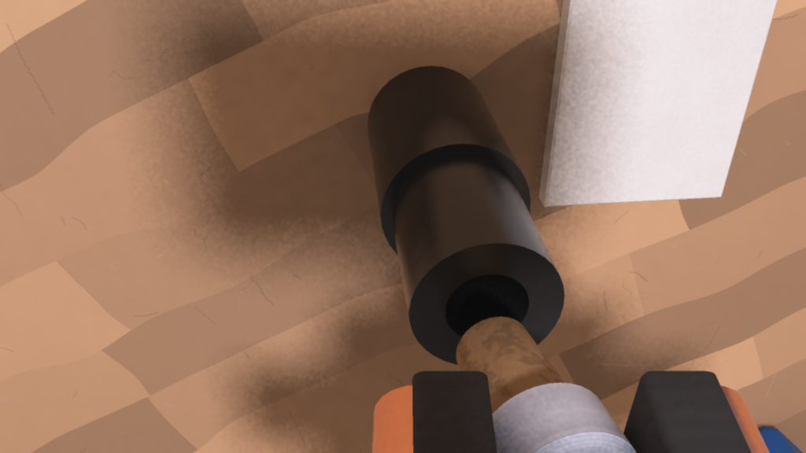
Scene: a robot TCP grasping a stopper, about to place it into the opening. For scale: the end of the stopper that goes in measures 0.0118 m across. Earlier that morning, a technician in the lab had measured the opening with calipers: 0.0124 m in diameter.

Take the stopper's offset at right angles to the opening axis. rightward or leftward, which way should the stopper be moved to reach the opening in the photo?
rightward
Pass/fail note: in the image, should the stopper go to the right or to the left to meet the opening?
To the right
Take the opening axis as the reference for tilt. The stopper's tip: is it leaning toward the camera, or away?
away
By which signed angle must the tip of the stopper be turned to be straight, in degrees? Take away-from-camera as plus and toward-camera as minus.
-3°
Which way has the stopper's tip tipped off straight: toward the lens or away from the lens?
Away from the lens, by 3°.
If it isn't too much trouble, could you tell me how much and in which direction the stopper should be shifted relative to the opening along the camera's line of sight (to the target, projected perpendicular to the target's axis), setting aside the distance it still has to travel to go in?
3.3 mm toward the camera
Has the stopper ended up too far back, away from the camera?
Yes
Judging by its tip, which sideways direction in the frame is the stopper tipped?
Left
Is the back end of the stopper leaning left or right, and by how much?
Right, 8°
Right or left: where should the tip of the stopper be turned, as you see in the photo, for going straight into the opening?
right
